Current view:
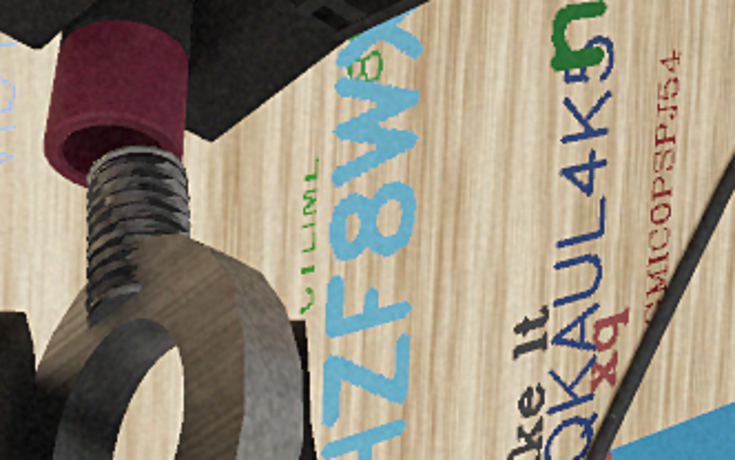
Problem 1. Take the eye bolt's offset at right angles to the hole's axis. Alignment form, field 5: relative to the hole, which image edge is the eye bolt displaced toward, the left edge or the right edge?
Right edge
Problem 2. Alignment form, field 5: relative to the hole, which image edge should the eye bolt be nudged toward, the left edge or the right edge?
Left edge
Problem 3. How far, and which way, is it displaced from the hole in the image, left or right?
2.7 mm right
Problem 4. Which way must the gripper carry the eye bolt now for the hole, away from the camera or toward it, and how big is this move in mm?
Away from the camera, 1.8 mm.
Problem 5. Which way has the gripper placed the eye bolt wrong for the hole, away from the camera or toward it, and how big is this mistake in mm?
Toward the camera, 1.8 mm.
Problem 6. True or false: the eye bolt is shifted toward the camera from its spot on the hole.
True
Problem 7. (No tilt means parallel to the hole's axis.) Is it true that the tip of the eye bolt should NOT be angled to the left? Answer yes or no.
yes
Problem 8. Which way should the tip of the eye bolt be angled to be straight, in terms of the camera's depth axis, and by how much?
Toward the camera, 6°
